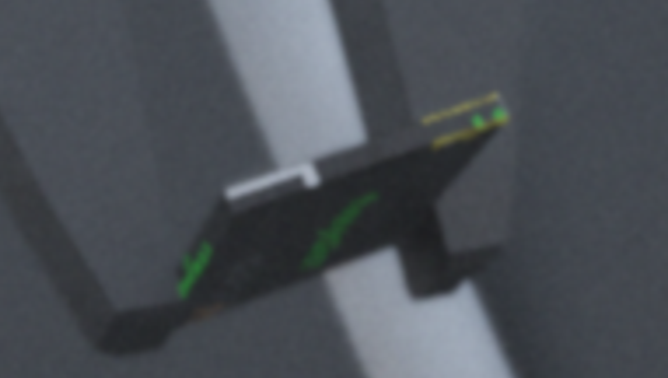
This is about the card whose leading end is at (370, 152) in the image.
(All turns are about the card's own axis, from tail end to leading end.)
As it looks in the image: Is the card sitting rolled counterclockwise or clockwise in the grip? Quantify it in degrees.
counterclockwise, 10°
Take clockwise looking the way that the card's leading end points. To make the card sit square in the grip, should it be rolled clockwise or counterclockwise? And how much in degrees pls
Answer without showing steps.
counterclockwise, 10°
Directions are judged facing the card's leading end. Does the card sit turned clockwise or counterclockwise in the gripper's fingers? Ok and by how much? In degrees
counterclockwise, 10°
